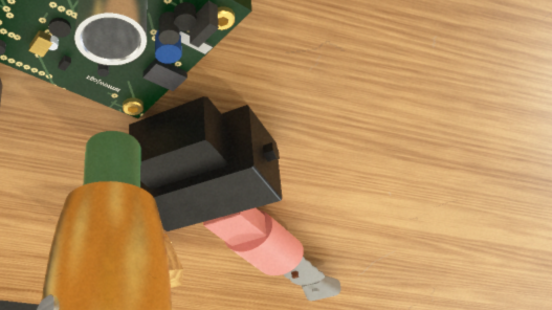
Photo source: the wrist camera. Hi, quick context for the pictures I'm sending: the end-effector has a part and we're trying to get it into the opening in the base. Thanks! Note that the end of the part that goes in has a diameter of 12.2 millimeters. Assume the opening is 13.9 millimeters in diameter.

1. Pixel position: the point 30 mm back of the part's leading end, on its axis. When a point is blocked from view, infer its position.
(108, 271)

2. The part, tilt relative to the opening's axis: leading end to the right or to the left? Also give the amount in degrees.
0°

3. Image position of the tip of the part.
(113, 146)

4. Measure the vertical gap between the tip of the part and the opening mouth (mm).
29.2 mm

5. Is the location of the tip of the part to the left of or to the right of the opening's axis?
right

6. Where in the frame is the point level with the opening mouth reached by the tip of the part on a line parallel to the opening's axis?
(117, 47)

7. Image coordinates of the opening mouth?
(110, 40)

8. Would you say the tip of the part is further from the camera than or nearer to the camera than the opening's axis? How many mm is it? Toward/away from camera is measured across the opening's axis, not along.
further, 2.1 mm

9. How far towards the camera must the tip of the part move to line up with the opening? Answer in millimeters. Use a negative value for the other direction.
2.1
